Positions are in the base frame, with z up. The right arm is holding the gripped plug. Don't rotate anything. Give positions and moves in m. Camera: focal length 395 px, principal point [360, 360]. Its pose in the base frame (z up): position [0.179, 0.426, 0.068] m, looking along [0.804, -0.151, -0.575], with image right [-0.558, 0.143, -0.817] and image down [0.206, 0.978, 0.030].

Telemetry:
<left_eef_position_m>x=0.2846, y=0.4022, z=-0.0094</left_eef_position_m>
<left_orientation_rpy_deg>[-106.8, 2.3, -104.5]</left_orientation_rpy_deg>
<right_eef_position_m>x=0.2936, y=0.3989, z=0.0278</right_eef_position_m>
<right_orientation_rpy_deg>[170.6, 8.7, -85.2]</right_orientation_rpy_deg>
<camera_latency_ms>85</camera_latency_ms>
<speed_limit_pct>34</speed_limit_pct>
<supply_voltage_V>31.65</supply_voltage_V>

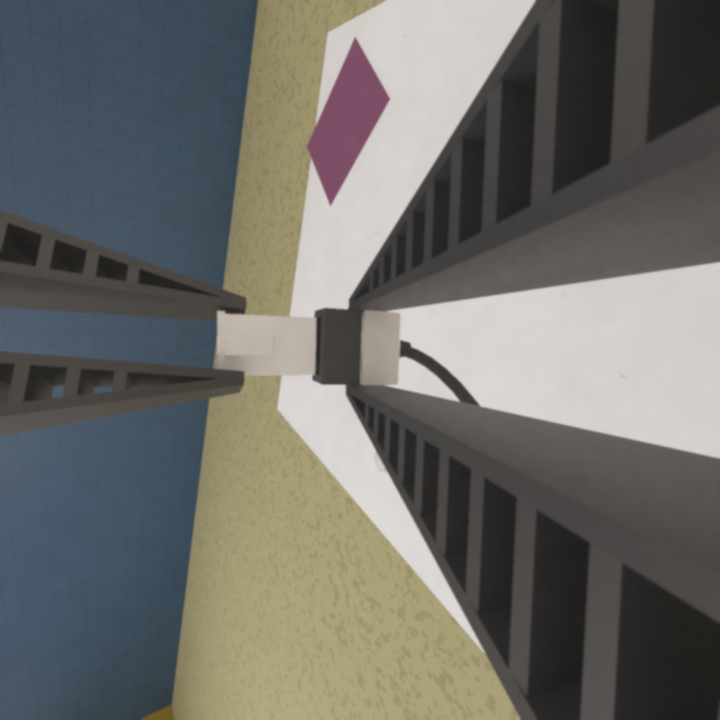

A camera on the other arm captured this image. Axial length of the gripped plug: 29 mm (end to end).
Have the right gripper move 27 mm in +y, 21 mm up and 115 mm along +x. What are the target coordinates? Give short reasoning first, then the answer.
Now at x=0.2936, y=0.3989, z=0.0278
Move by x=0.1150, y=0.0270, z=0.0210
x: 0.2936 + 0.1150 = 0.4086
y: 0.3989 + 0.0270 = 0.4259
z: 0.0278 + 0.0210 = 0.0488
Final answer: x=0.4086, y=0.4259, z=0.0488
